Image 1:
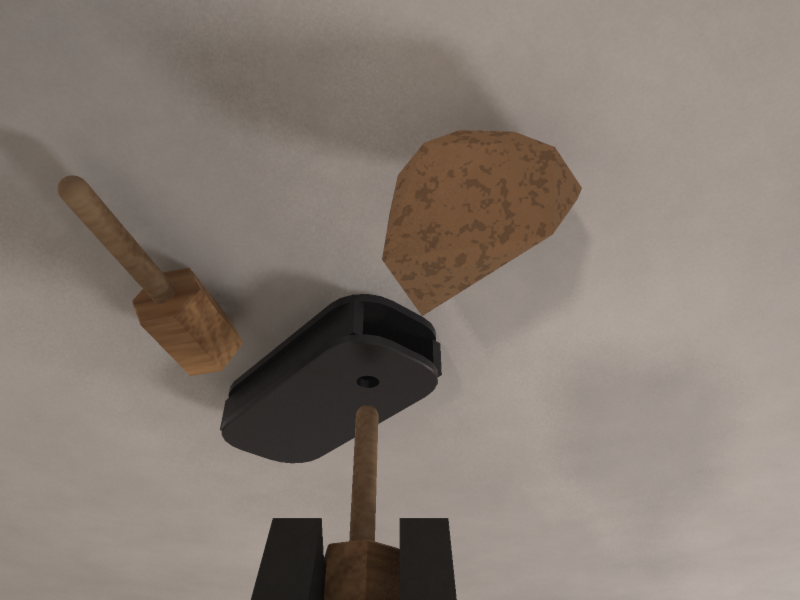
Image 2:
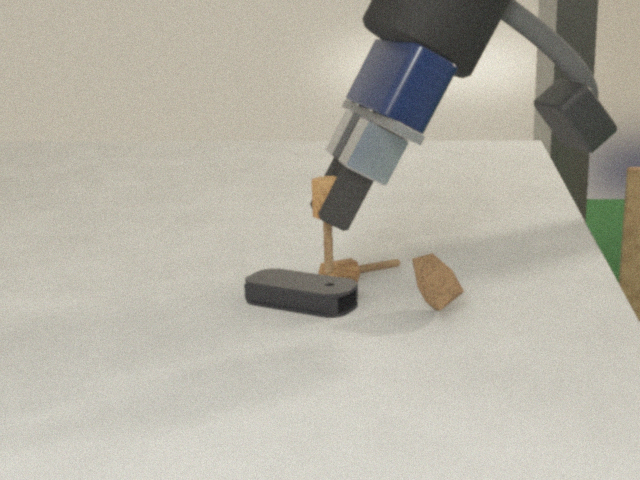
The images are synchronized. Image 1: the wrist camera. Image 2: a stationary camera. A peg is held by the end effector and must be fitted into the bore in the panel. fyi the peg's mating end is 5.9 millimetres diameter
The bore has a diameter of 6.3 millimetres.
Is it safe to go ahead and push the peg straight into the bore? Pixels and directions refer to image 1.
Yes. It's lined up and straight, so slide it straight in.
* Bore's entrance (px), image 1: (367, 381)
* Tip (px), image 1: (367, 406)
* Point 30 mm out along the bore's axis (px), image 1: (363, 488)
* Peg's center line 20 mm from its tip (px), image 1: (364, 479)
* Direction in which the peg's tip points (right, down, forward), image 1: [0.00, -0.78, 0.63]
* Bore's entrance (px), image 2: (329, 284)
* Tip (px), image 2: (329, 273)
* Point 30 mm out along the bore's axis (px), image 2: (328, 239)
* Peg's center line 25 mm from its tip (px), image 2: (328, 235)
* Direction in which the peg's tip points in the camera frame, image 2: [0.03, 0.96, 0.27]
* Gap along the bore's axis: 7.5 mm
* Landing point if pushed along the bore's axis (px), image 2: (329, 284)
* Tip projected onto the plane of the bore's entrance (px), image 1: (368, 382)
